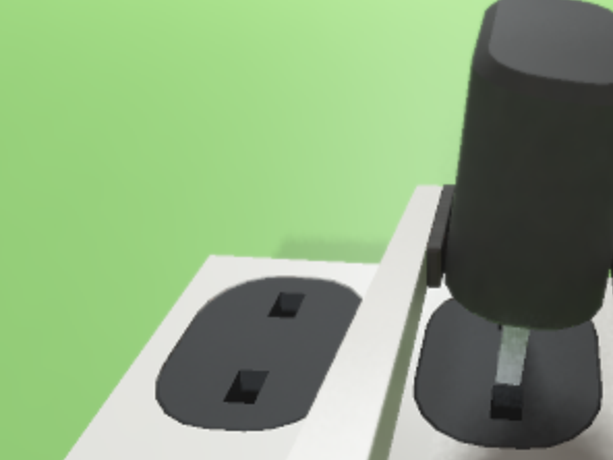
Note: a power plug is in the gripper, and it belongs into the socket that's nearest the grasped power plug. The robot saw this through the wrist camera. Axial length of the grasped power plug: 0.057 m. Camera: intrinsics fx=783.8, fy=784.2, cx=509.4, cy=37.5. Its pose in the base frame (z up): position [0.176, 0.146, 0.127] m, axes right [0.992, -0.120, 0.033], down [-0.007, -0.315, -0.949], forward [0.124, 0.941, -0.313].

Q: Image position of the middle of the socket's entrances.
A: (509, 357)
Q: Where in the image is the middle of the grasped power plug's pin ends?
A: (511, 328)
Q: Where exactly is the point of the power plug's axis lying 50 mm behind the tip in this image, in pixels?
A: (553, 73)
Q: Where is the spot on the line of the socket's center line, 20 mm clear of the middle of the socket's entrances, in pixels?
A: (513, 263)
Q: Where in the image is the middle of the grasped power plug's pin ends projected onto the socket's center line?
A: (511, 328)
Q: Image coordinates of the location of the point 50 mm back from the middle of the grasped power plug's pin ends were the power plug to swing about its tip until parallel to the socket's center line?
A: (521, 69)
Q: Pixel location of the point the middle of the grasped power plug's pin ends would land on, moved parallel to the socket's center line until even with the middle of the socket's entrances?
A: (510, 357)
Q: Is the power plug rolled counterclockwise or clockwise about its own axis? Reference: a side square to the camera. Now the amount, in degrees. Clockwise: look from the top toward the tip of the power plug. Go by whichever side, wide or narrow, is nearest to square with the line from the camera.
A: Counterclockwise, 4 degrees
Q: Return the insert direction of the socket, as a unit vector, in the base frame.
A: [0.00, 0.00, -1.00]
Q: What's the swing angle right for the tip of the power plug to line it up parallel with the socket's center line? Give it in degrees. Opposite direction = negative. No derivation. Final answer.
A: 6
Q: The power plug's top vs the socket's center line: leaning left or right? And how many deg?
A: Right, 6 degrees
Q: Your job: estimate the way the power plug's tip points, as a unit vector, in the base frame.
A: [-0.10, 0.02, -0.99]
